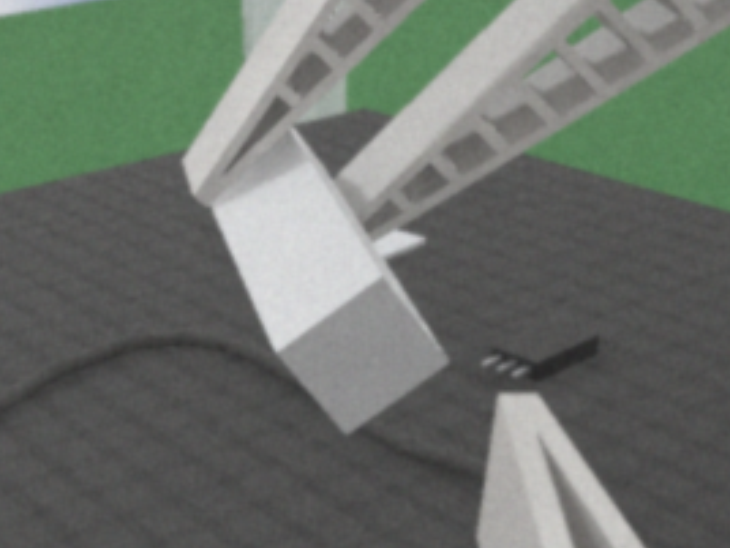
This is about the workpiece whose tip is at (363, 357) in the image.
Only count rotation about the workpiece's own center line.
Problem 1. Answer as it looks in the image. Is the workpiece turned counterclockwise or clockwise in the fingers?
Clockwise

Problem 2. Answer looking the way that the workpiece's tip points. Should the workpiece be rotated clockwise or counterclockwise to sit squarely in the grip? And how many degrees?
9.0° clockwise

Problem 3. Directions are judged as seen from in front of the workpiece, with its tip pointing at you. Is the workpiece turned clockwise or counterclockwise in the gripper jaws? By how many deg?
9.0° clockwise
